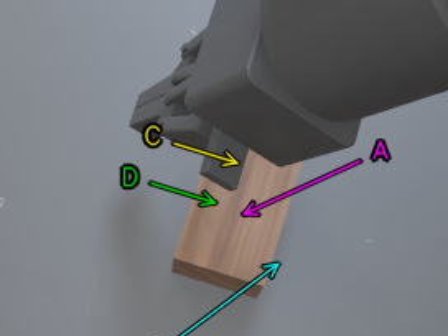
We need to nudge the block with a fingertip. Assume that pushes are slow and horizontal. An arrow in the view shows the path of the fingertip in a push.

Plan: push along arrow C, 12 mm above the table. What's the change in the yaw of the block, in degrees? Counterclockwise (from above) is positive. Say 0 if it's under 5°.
-34
